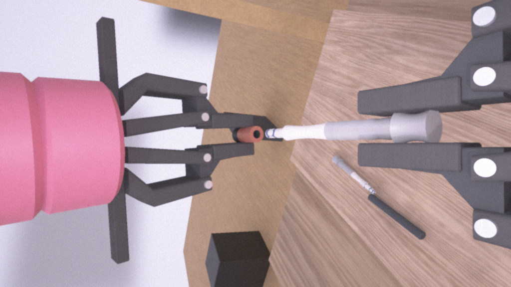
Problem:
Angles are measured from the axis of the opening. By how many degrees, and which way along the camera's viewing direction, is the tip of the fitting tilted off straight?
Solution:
4° toward the camera

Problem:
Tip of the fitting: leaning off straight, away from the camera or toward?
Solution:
Toward

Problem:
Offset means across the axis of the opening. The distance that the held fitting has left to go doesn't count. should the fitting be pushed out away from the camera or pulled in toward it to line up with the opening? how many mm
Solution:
pushed out away from the camera, 7.2 mm

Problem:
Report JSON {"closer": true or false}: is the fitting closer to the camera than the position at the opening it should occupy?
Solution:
{"closer": true}

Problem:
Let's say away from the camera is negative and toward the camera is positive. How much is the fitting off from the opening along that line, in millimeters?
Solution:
+7.2 mm
